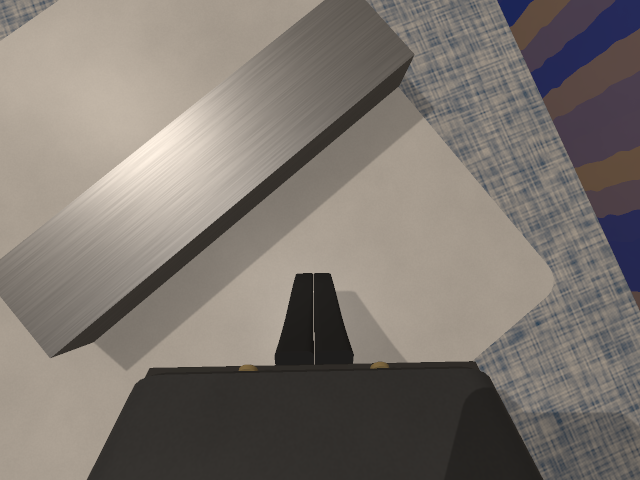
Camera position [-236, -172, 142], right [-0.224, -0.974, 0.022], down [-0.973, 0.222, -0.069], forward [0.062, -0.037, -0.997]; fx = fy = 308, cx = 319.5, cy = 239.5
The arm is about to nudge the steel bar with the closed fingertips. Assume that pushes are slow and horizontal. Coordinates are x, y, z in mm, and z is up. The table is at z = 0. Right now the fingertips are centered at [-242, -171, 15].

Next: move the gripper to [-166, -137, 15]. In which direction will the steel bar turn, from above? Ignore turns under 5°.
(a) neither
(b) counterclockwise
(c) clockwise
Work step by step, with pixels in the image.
The push goes from [313, 276] to [194, 116].
In the image, it goes mostly up.
The center of mass is at [216, 168]. Projected to the push's height, it's at [213, 165].
The push's line passes right of the center of mass.
Pushing up, right of the center of mass, turns it counterclockwise.
Answer: b

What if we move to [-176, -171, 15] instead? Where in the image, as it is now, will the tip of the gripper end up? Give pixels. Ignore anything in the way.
[278, 123]

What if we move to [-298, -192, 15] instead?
[394, 403]

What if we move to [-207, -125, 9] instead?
[190, 220]
